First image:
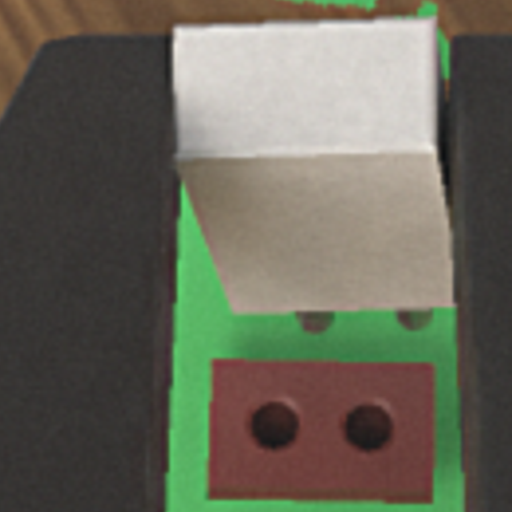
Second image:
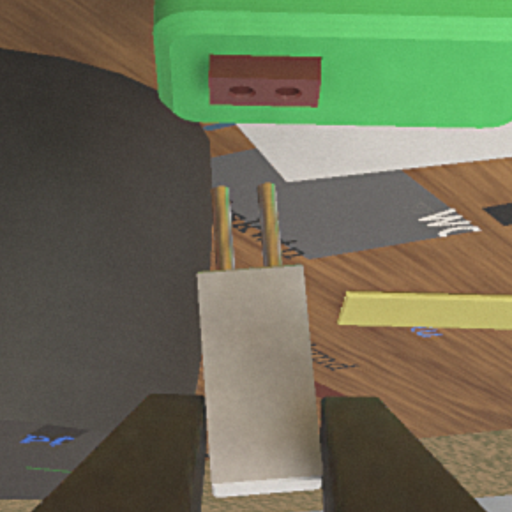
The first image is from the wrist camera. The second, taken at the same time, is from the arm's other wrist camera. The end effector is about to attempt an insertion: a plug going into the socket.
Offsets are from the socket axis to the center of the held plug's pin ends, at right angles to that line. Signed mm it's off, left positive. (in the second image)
2.2 mm
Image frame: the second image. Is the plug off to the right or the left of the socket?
It's off to the left.
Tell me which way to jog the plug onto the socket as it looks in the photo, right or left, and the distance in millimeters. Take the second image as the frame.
Right, 2.2 millimeters
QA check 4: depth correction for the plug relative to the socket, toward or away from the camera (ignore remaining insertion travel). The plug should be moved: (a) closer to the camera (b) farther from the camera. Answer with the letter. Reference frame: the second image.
a
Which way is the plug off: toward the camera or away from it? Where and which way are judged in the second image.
Away from the camera, 3.1 mm.
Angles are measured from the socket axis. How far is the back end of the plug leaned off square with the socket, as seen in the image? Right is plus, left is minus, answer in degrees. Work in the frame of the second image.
5°
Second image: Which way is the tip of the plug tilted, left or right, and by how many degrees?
Left, 5 degrees
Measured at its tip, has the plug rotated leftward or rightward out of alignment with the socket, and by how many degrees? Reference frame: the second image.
Leftward, 5°
